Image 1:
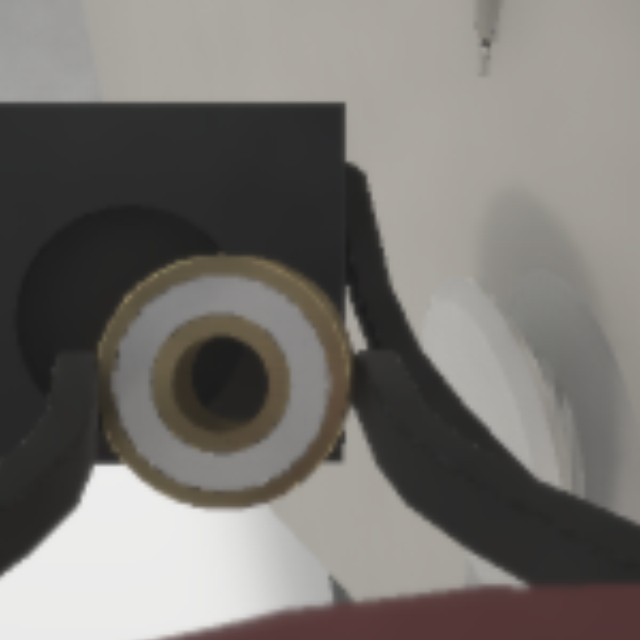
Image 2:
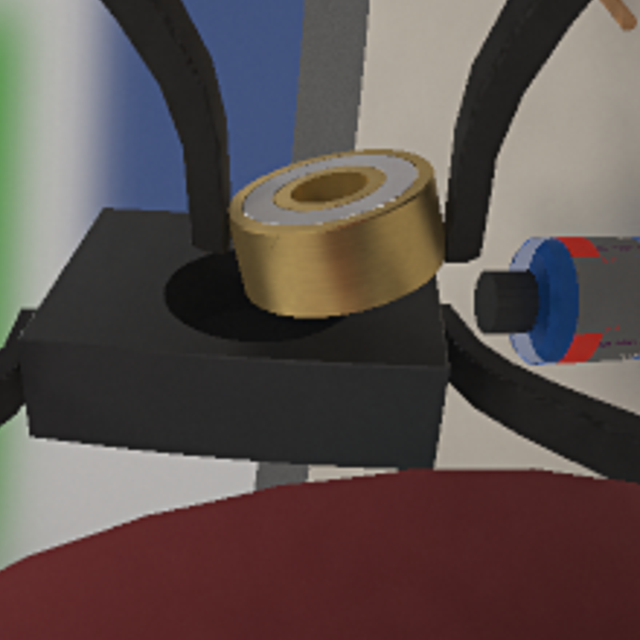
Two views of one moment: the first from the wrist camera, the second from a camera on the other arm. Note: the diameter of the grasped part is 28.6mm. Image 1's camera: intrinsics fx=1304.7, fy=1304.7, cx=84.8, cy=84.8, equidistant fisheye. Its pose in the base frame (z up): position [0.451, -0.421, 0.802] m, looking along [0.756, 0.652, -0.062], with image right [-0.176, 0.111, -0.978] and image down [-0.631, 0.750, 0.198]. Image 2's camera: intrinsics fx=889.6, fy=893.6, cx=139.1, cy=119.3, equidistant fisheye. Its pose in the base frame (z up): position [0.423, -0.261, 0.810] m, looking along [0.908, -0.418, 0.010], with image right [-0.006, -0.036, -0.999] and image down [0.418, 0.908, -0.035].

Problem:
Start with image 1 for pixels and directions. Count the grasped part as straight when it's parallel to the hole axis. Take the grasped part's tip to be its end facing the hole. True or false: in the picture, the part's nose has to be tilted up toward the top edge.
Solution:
True
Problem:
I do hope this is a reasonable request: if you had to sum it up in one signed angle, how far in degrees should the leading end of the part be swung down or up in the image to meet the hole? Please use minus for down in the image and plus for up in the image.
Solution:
+2°
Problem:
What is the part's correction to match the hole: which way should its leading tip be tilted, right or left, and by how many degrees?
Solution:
Left, 13 degrees
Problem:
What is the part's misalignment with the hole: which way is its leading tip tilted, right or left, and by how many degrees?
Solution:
Right, 13 degrees
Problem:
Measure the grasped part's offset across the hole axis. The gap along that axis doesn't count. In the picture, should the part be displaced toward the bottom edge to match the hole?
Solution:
No
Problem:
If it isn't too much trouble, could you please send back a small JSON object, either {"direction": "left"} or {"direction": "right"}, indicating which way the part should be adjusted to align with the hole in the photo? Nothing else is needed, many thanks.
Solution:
{"direction": "left"}
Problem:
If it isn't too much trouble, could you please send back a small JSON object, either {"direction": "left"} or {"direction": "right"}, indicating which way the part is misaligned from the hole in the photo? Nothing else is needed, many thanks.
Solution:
{"direction": "right"}
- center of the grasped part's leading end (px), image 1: (235, 375)
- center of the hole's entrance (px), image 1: (131, 320)
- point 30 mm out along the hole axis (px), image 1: (130, 343)
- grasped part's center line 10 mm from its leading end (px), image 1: (222, 382)
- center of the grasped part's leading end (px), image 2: (345, 265)
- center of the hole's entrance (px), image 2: (260, 290)
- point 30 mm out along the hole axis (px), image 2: (260, 97)
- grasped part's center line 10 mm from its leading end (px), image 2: (331, 198)
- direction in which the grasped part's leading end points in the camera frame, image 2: [0.26, 0.94, 0.22]
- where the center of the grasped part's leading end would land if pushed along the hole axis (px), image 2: (342, 315)
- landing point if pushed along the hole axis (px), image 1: (230, 367)
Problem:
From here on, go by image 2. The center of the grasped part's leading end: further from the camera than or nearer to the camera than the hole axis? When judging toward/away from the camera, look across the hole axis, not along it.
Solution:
nearer
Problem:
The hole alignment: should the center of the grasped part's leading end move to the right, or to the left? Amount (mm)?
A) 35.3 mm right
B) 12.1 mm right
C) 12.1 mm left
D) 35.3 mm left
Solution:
C
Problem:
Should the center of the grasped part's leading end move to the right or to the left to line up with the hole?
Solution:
left
